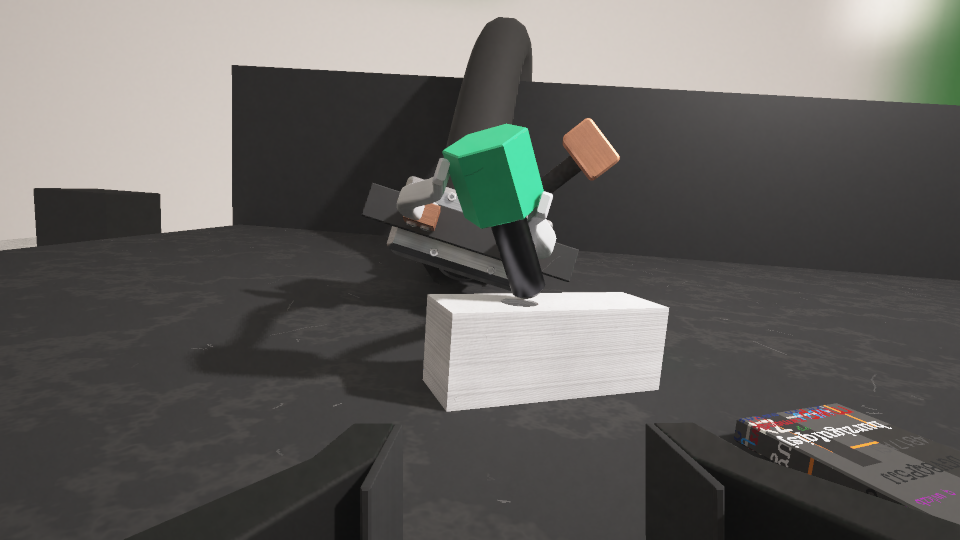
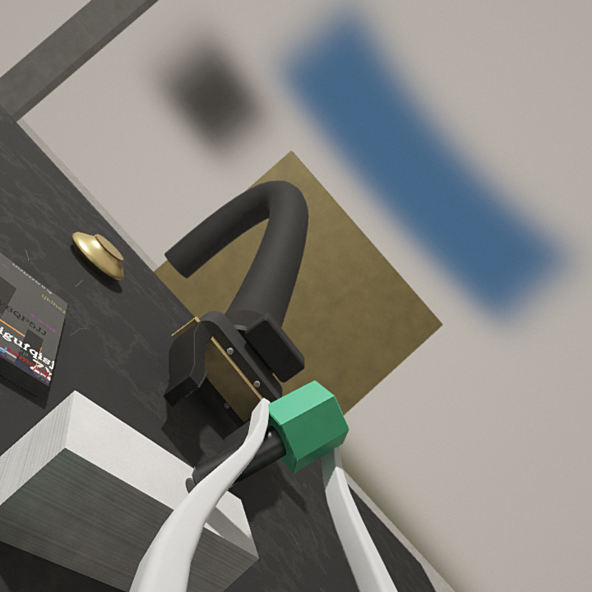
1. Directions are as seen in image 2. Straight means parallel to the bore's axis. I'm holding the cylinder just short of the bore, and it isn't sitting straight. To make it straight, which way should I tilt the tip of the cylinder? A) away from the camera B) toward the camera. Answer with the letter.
A

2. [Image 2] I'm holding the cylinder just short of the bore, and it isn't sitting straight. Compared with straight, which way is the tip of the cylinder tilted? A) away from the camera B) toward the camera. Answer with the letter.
B

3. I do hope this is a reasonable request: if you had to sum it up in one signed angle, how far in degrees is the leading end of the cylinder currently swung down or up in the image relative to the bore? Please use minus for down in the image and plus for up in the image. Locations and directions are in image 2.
+14°

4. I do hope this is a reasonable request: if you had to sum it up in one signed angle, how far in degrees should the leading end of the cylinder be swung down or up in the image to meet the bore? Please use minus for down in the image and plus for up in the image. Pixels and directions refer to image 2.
-14°

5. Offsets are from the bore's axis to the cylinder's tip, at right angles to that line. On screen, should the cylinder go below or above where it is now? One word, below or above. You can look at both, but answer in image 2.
below

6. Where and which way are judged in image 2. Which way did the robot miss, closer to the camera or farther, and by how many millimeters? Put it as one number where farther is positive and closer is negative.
-5.2 mm

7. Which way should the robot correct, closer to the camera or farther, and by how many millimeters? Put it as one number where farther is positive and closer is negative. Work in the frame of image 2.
+5.2 mm

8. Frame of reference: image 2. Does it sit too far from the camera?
No.
